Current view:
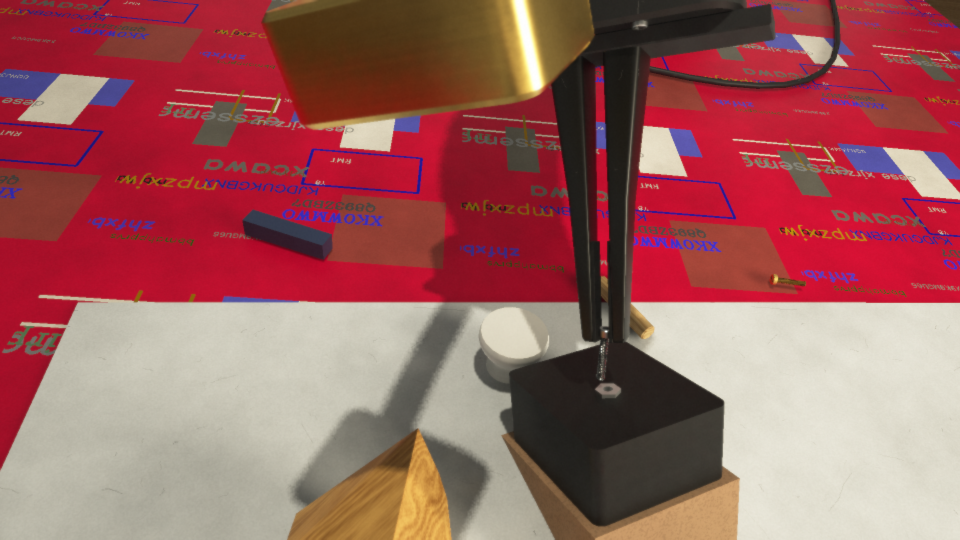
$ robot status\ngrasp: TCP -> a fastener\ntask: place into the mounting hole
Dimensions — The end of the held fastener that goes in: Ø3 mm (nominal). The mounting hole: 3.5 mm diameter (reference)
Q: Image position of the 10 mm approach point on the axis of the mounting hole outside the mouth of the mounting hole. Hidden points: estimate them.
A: (607, 363)

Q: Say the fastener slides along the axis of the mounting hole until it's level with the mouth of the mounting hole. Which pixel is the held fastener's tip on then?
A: (600, 388)

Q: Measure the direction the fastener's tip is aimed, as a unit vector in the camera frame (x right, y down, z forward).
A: [-0.03, 0.94, 0.35]

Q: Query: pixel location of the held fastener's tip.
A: (600, 378)

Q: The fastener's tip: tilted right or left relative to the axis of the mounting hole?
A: Left

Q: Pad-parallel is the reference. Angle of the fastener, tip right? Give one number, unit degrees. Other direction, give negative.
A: -11

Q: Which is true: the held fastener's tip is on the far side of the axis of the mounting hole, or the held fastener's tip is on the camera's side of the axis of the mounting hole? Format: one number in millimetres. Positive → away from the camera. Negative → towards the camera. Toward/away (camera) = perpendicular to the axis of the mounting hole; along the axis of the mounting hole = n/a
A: +0.4

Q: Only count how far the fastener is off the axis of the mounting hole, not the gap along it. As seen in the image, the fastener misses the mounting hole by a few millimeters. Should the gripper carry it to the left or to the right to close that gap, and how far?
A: To the right, 2.5 mm

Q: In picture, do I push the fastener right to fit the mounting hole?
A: Yes

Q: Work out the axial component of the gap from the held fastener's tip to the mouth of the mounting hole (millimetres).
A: 4.0 mm
